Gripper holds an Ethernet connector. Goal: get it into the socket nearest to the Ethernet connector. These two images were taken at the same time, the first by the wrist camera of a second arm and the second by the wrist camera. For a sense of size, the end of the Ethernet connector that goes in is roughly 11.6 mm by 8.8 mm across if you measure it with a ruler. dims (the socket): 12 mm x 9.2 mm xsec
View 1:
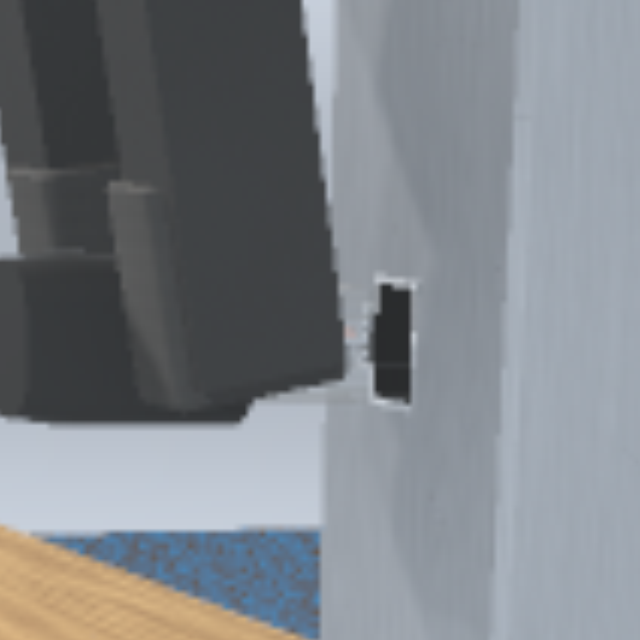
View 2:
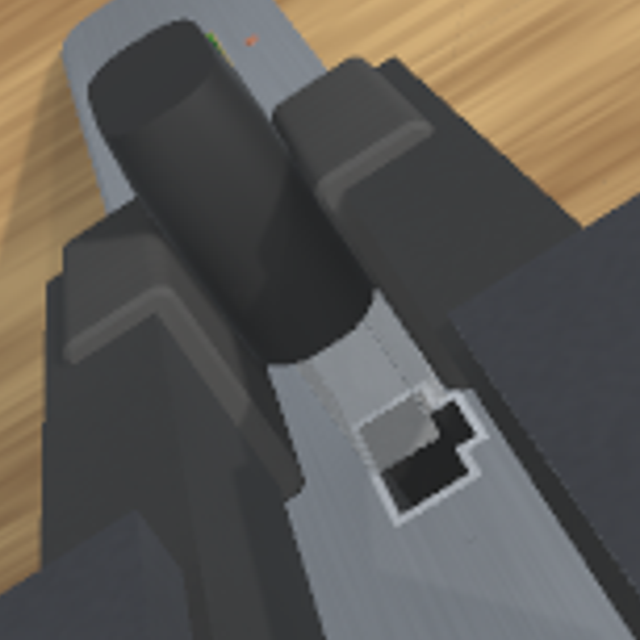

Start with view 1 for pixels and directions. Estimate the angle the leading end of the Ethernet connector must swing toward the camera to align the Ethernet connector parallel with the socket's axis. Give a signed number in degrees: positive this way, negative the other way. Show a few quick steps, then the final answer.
Leading end at (356, 342)
30 mm back along its center line: (95, 339)
If it were straight, that would be at (96, 338)
The difference has a component of 1.3 px away from the camera
At about 4.7 px/mm, that's 1.3 / 4.7 = 0.3 mm
Its rear end leans asin(0.3 / 30) = 1° that way, so its leading end points toward the camera
Answer: -1
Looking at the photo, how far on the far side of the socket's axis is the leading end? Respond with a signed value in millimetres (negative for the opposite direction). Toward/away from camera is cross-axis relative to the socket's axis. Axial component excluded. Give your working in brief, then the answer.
View 1: leading end at (356, 342), socket at (394, 343)
View 2: leading end at (386, 415), socket at (411, 450)
Let g be the gap along the axis, d the offset away from view 1's camera, and s the offset downward in view 1
s ≈ 0.0 mm
In view 1 it looks 3.9 mm out along the axis: 0.85 g + 0.53 d = 3.9
In view 2 it looks 0.0 mm across the axis (right is positive): 1.0 d - 0.01 s = 0.0
Solving: g = 4.6 mm, d = 0.0 mm
Answer: 0.0
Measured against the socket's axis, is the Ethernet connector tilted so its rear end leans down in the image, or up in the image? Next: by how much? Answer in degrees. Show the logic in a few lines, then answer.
Leading end at (356, 342)
30 mm back along its center line: (95, 339)
If it were straight, that would be at (96, 338)
The difference has a component of 1.3 px down in the image
At about 10.32 px/mm, that's 1.3 / 10.32 = 0.1 mm
Its rear end leans asin(0.1 / 30) = 0° that way
Answer: 0°
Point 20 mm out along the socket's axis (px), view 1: (227, 340)
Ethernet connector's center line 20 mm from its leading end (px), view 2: (273, 254)
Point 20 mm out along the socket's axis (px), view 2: (299, 294)
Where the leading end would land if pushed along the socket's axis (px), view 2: (410, 450)
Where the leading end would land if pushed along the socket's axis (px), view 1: (394, 343)
